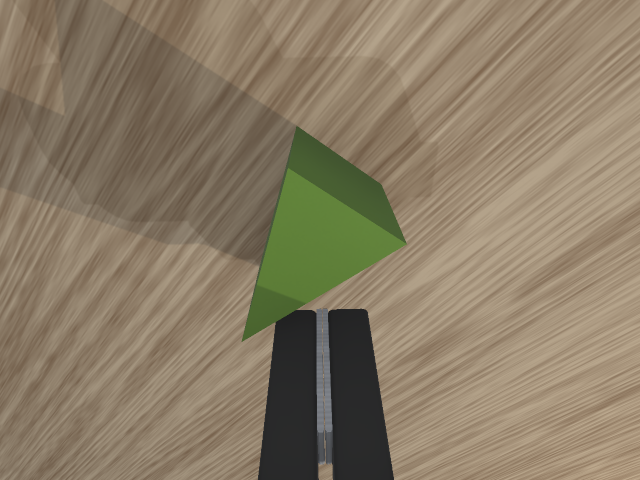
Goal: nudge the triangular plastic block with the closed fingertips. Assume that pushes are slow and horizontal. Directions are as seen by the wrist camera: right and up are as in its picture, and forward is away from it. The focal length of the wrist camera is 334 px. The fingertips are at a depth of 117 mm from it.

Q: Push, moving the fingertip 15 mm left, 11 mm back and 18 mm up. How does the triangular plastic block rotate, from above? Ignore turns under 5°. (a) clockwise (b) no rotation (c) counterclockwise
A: a
